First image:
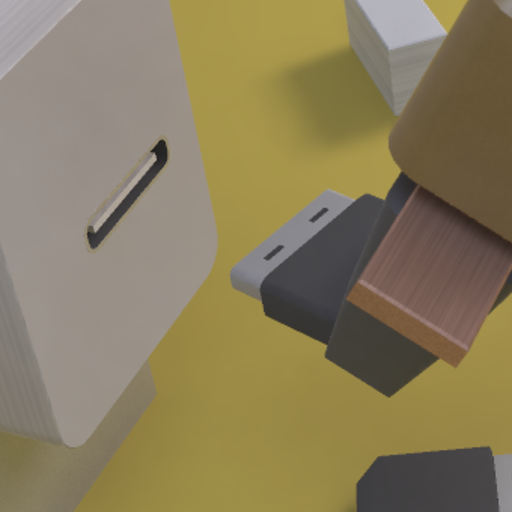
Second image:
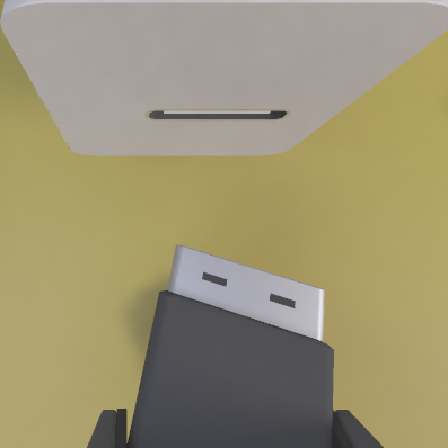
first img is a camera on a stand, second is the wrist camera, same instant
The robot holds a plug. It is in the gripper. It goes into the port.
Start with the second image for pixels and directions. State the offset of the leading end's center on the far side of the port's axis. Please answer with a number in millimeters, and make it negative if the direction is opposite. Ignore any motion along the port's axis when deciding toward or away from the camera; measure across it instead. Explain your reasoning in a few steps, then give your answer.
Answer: The second image: leading end at (247, 266), port at (217, 115)
The first image: leading end at (282, 237), port at (128, 192)
Let g be the gap along the axis, d the offset away from the second image's camera, and s the offset to the right in the second image
s ≈ 3.1 mm
In the second image it looks 36.1 mm out along the axis: 0.95 g + 0.32 d - 0.01 s = 36.1
In the first image it looks 3.6 mm across the axis (down is positive): 0.57 d - 0.82 s = 3.6
Solving: g = 34.4 mm, d = 10.8 mm
So: 10.8
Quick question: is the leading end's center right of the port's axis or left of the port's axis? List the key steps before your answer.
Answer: Leading end at (247, 266), port at (217, 115)
Gap along the axis ≈ 34.5 mm
Pushed straight in, it lands at (230, 126)
Its miss has a component of 11.6 px right
Scale that way ≈ 3.73 px/mm
Offset = 11.6 / 3.73 = 3.1 mm
So: Right
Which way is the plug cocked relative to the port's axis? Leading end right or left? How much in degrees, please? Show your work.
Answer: Leading end at (247, 266)
30 mm back along its center line: (227, 429)
If it were straight, that would be at (268, 437)
The difference has a component of 40.1 px left
At about 5.1 px/mm, that's 40.1 / 5.1 = 7.9 mm
Its rear end leans asin(7.9 / 30) = 15° that way, so its leading end points right
So: Right, 15 degrees
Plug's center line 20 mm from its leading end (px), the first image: (351, 267)
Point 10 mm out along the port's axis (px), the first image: (167, 199)
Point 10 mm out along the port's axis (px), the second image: (221, 153)
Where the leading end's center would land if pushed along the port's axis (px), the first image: (148, 212)
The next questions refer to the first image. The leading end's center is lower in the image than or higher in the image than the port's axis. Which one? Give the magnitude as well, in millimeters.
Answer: Lower, 3.5 mm
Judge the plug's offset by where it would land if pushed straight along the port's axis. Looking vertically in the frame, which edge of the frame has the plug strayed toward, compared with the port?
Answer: The bottom edge
